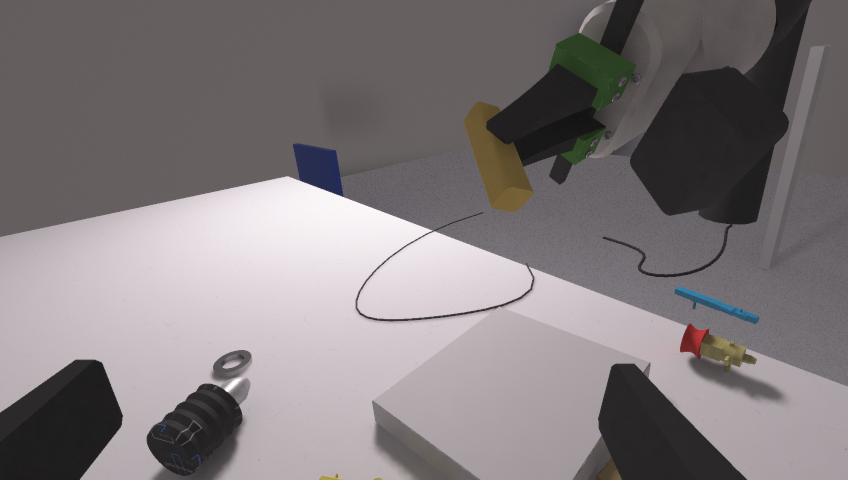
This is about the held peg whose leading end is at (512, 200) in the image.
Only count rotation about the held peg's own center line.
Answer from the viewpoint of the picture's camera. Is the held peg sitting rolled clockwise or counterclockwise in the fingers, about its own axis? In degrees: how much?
25° clockwise
